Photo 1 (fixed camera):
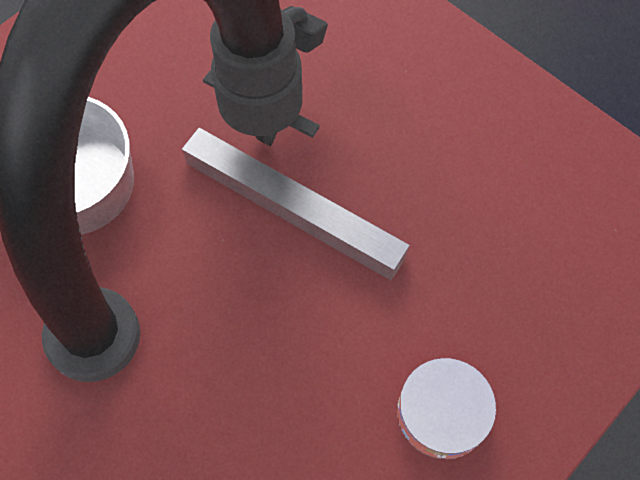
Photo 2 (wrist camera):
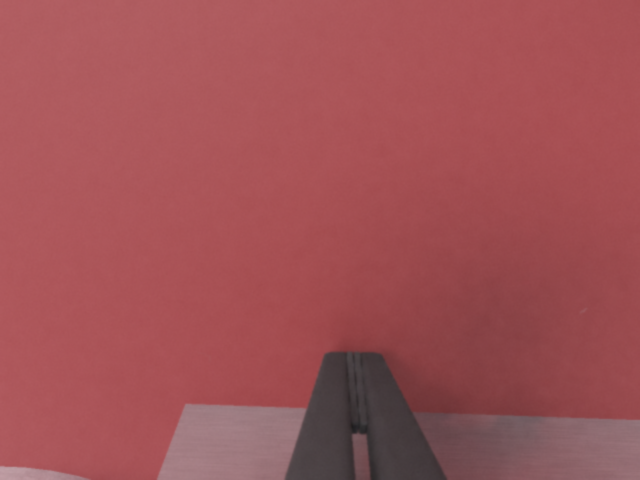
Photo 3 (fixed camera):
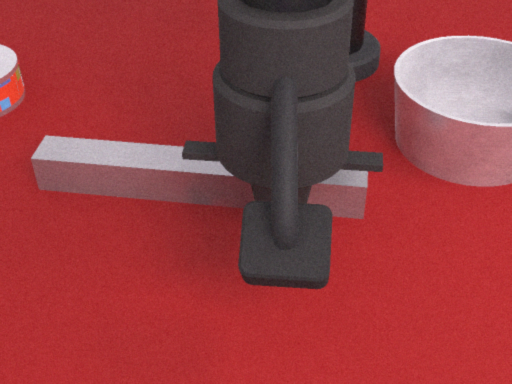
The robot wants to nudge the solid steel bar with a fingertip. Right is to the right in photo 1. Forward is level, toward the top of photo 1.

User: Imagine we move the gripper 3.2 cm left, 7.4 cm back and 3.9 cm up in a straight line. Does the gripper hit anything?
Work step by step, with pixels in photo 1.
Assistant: Path of the gripper's tip: (265, 141) to (228, 186)
Height above the table: 0.5 cm to 4.4 cm
After 3.4 cm, a finger hits the solid steel bar at (241, 151).
Answer: Yes
